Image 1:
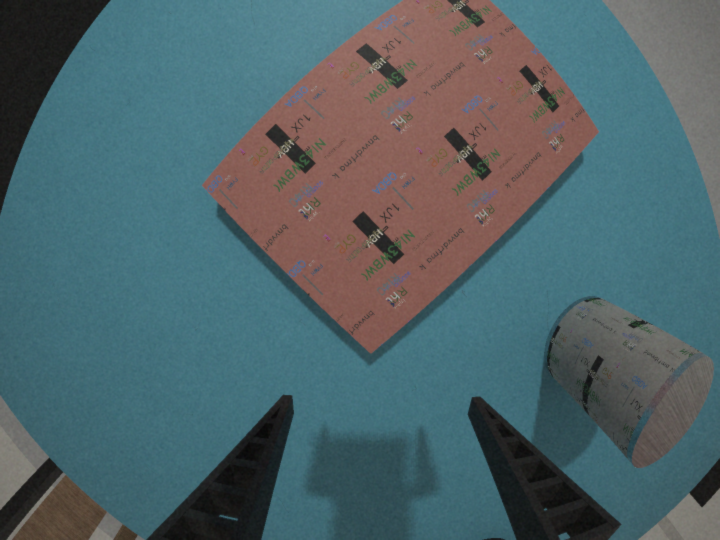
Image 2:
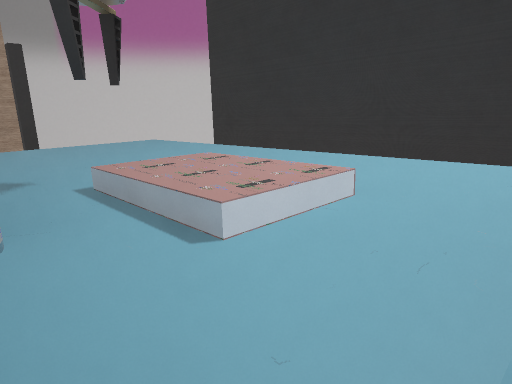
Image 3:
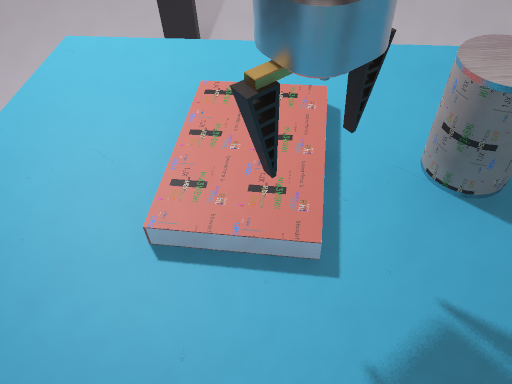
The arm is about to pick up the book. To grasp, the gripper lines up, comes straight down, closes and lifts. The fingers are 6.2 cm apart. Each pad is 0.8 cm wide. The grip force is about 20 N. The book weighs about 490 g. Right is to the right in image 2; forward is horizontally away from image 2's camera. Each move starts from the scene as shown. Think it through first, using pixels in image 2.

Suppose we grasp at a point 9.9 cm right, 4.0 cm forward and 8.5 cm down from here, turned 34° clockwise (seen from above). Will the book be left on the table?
Open fingertips: (197, 170) and (236, 161)
Their height above the table: 1.4 cm
Way in: a finger hits the book at (191, 162).
Answer: Yes.

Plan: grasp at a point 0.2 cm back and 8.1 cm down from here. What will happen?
Open fingertips: (93, 177) and (122, 166)
Their height above the table: 1.8 cm
Way in: clear.
The fingers overlap it by 0.5 cm from their tips.
They meet a corner or a slope.
That's too steep for friction to hold.
Answer: It slips out as the fingers close.

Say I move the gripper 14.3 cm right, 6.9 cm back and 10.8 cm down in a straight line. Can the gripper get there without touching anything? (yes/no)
Path of the gripper's tip: (99, 82) to (261, 215)
Height above the table: 9.9 cm to -1.0 cm
After 13.6 cm, a finger hits the book at (220, 166).
Answer: no
